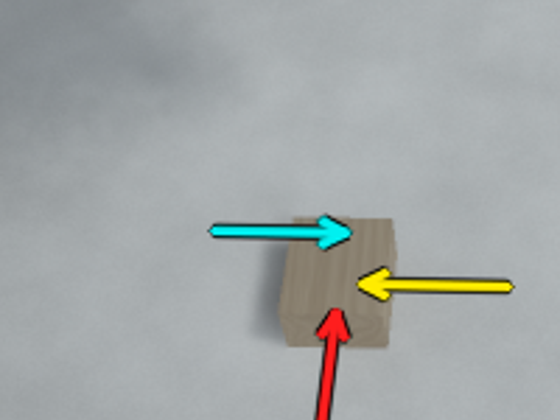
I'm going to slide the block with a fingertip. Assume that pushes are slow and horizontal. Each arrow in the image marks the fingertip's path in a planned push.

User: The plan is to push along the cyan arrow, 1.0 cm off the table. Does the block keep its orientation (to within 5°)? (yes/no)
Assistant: no
